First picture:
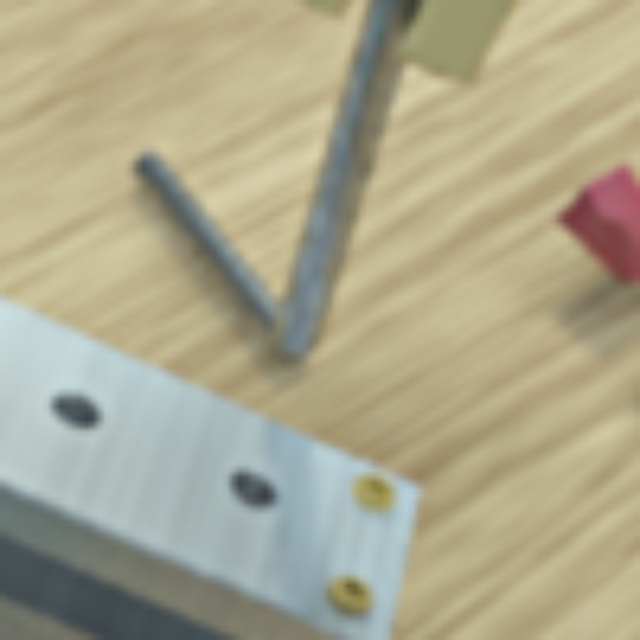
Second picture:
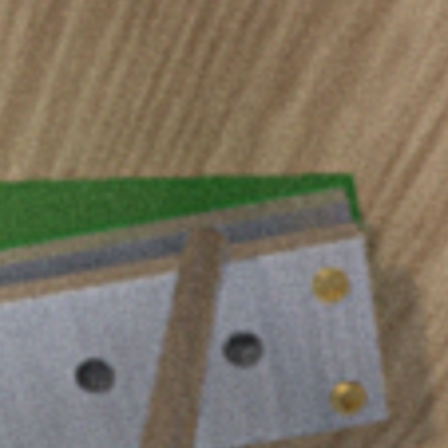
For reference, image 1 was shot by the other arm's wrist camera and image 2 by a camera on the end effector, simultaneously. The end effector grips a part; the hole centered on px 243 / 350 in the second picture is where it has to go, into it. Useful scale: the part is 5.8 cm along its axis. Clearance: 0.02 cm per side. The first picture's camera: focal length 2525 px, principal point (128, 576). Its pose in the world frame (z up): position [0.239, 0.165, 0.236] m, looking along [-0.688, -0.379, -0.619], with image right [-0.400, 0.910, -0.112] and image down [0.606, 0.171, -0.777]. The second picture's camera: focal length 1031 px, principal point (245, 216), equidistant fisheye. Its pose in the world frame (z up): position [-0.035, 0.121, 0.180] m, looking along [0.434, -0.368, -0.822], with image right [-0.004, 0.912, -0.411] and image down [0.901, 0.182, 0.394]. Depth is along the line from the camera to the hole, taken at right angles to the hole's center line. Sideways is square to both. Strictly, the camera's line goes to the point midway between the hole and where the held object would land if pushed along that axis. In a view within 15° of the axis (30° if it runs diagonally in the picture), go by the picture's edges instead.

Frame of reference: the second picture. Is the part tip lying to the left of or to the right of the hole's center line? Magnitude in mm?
left, 3.4 mm
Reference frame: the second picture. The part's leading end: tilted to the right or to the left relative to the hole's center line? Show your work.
Leading end at (207, 244)
30 mm back along its center line: (172, 412)
If it were straight, that would be at (213, 360)
The difference has a component of 47.1 px to the left
At about 10.3 px/mm, that's 47.1 / 10.3 = 4.6 mm
Its tail end leans asin(4.6 / 30) = 9° that way, so its leading end points to the right
Answer: right
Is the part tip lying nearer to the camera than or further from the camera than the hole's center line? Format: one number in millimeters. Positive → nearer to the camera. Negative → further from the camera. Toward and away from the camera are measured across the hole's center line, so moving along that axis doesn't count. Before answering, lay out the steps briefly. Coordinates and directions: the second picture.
The second picture: leading end at (207, 244), hole at (243, 350)
The first picture: leading end at (295, 338), hole at (253, 490)
Let g be the gap along the axis, d the offset away from the second picture's camera, and s the offset to the right in the second picture
s ≈ -3.4 mm
In the second picture it looks -13.5 mm out along the axis: 0.47 g + 0.88 d + 0.02 s = -13.5
In the first picture it looks 17.0 mm out along the axis: 0.79 g - 0.62 d + 0.02 s = 17.0
Solving: g = 6.8 mm, d = -18.9 mm
Answer: 18.9
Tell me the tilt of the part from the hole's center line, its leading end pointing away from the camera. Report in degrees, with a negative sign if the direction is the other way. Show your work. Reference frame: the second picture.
Leading end at (207, 244)
30 mm back along its center line: (172, 412)
If it were straight, that would be at (213, 360)
The difference has a component of 52.5 px further from the camera
At about 8.83 px/mm, that's 52.5 / 8.83 = 5.9 mm
Its tail end leans asin(5.9 / 30) = 11° that way, so its leading end points nearer to the camera
Answer: -11
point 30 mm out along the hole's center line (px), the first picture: (370, 282)
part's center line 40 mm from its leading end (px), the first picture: (377, 64)
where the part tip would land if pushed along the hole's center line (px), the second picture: (206, 224)
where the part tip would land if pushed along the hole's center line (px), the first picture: (271, 382)
